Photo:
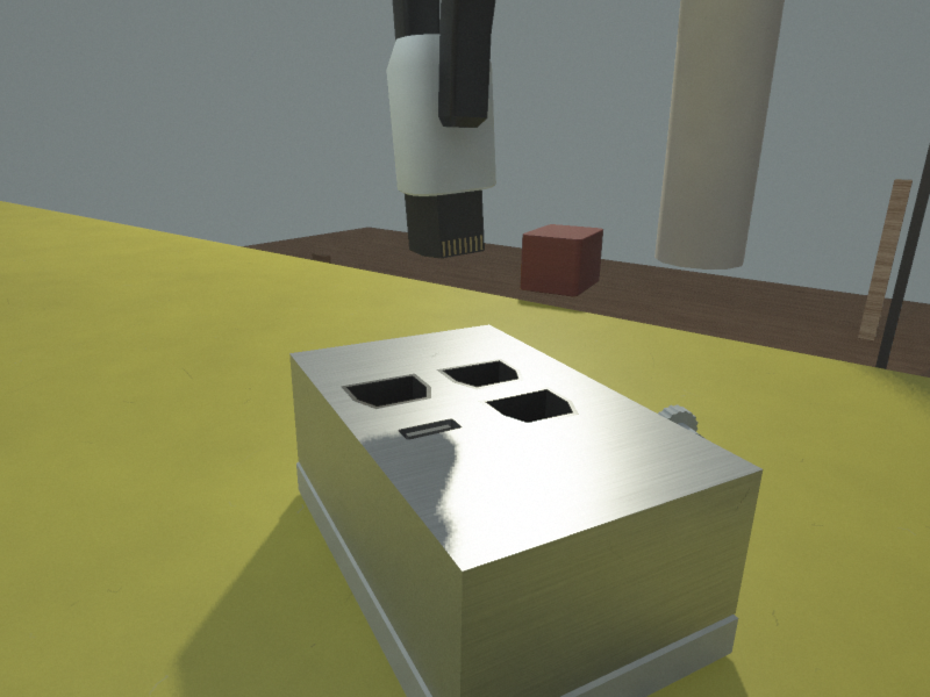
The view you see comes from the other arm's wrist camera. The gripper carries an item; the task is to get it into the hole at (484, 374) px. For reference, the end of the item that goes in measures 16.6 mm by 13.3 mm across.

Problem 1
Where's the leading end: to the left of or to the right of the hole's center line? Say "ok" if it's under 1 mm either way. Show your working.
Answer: Leading end at x=450, y=250, hole at x=484, y=374
Gap along the axis ≈ 30.1 mm
Pushed straight in, it lands at x=450, y=364
Its miss has a component of 34.4 px to the left
Scale that way ≈ 3.9 px/mm
Offset = 34.4 / 3.9 = 8.8 mm
Final answer: left
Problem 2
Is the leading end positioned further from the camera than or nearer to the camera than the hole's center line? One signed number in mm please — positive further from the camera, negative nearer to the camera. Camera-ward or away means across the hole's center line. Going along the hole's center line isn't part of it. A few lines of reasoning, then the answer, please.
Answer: Leading end at x=450, y=250, hole at x=484, y=374
Gap along the axis ≈ 30.1 mm
Pushed straight in, it lands at x=450, y=364
Its miss has a component of 8.8 px further from the camera
Scale that way ≈ 1.4 px/mm
Offset = 8.8 / 1.4 = 6.3 mm
Final answer: 6.3
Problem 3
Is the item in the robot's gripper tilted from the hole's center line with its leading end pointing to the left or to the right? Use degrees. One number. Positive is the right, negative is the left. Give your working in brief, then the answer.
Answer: Leading end at x=450, y=250
30 mm back along its center line: x=442, y=120
If it were straight, that would be at x=452, y=120
The difference has a component of 9.1 px to the left
At about 4.36 px/mm, that's 9.1 / 4.36 = 2.1 mm
Its tail end leans asin(2.1 / 30) = 4° that way, so its leading end points to the right
Final answer: 4
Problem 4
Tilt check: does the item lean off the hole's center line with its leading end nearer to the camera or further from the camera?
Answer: further
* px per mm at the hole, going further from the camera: 1.5
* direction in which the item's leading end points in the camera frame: [0.06, 0.93, 0.37]
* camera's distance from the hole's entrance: 16.0 cm
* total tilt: 5 degrees
